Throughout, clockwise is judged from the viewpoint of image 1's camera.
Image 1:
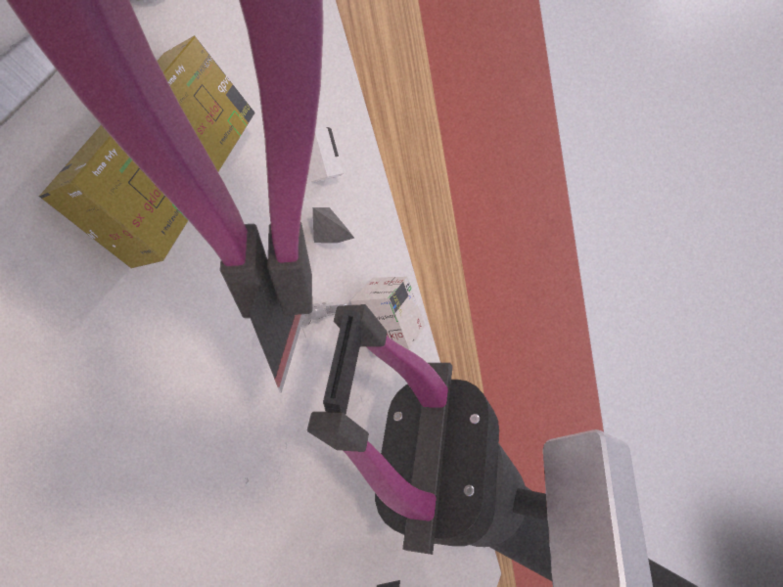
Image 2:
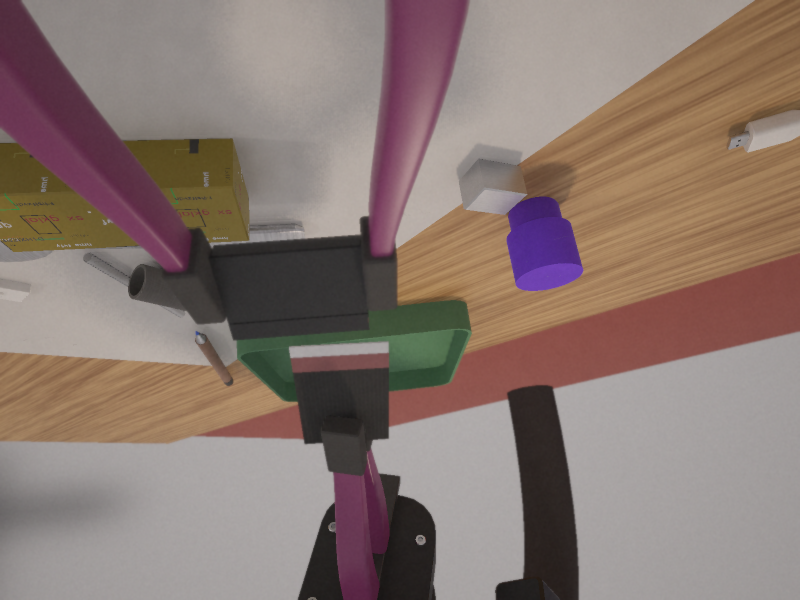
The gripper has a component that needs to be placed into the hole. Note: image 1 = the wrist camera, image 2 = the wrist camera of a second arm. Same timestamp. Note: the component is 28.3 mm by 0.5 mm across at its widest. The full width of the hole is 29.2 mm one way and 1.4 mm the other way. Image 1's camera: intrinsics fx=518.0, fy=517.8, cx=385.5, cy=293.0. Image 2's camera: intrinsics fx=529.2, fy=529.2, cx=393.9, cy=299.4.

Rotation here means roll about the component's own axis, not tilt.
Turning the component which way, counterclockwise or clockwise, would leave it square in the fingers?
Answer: counterclockwise
